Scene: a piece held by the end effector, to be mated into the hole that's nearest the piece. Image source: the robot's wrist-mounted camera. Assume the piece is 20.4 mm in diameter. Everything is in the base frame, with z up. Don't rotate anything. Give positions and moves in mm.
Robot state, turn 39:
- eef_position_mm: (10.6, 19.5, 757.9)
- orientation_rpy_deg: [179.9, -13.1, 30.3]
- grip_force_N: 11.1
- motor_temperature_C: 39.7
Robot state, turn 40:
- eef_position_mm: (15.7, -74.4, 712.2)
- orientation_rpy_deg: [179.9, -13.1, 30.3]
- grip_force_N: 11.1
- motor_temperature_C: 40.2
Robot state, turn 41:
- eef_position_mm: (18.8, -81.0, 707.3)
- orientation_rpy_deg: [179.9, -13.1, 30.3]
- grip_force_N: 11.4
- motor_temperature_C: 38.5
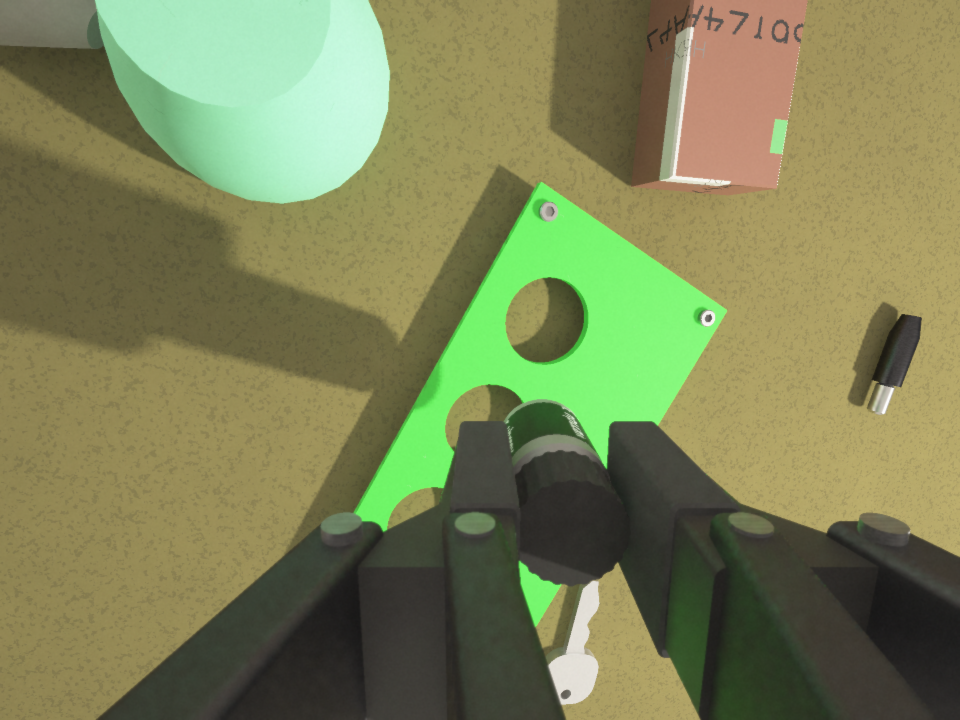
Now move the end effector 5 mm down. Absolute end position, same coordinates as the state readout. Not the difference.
(18.8, -81.0, 702.3)
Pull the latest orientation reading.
[179.9, -13.1, 30.3]
